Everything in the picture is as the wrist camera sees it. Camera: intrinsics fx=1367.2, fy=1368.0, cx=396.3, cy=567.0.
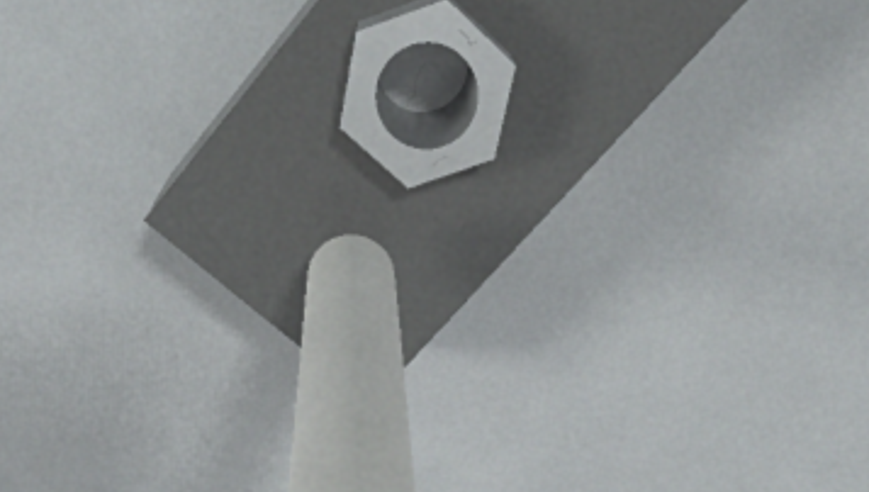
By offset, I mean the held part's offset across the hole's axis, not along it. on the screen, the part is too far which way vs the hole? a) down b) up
a
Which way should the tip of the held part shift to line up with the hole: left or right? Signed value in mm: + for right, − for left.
10.5
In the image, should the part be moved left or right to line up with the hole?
Right
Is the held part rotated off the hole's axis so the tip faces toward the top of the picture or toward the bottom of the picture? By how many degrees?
0°
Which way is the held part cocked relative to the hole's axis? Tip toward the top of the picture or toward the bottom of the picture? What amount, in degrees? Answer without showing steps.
0°
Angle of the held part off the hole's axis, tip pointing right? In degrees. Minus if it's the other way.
-1
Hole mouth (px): (426, 96)
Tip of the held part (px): (351, 277)
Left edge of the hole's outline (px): (375, 96)
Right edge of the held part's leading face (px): (394, 277)
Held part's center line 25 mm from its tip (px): (351, 338)
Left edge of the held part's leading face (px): (307, 278)
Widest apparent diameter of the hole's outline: 108 px
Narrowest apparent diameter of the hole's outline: 103 px
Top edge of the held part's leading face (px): (350, 234)
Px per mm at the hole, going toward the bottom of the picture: 7.7
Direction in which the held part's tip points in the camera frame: [-0.03, -0.48, 0.87]
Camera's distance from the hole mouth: 19.6 cm
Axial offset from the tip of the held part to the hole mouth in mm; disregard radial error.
Can't tell exactly when looking along the axis: roughly 0 to 20 mm. A side view would help.
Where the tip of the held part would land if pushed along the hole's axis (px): (352, 262)
